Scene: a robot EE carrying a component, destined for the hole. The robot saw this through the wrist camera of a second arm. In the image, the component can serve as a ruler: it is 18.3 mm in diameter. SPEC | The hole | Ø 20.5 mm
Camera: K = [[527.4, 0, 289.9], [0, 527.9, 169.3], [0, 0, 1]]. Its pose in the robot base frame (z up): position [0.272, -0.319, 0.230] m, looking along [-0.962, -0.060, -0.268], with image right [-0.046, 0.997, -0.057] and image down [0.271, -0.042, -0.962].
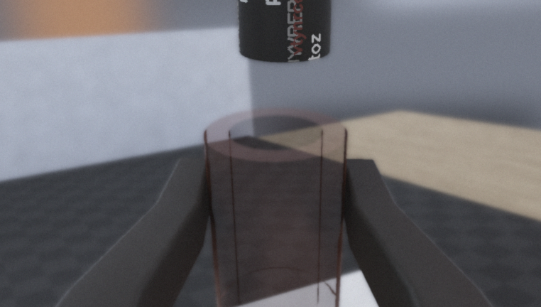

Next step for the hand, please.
Shift the component 2.0 mm left and 1.4 mm farther from the camera. Then push it straight in.

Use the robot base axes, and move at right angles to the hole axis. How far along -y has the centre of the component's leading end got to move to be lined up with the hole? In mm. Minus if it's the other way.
2.1

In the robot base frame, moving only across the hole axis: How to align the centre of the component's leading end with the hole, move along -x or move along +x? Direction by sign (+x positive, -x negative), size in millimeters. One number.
-1.2

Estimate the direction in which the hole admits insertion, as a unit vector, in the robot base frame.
[-0.18, -0.06, -0.98]

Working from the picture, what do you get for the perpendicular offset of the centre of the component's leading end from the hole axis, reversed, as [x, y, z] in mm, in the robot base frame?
[-1.2, -2.1, 0.4]
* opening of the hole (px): (275, 131)
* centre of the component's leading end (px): (284, 52)
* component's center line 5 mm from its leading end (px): (284, 27)
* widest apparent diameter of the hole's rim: 94 px
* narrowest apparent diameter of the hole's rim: 35 px
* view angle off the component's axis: 77°
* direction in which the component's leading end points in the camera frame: [0.00, 0.90, 0.44]
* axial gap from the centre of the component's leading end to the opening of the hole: 17.5 mm
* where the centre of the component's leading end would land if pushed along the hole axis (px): (285, 133)
